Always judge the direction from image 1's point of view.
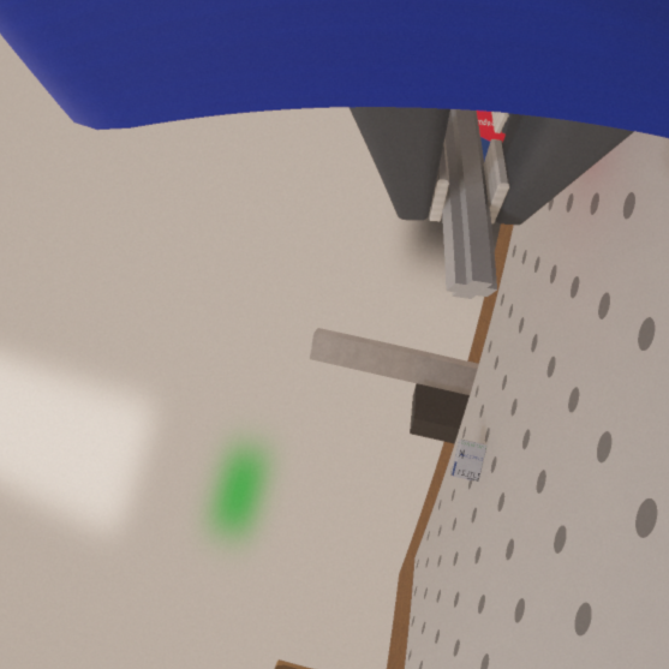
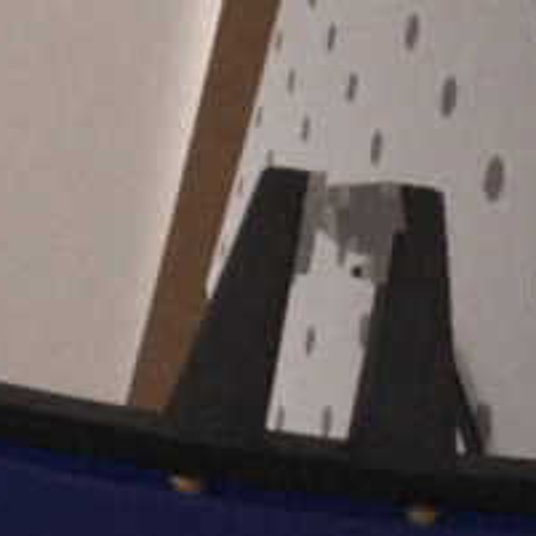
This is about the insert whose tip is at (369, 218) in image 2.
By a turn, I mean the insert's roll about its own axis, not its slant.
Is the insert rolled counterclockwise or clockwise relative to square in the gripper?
Clockwise
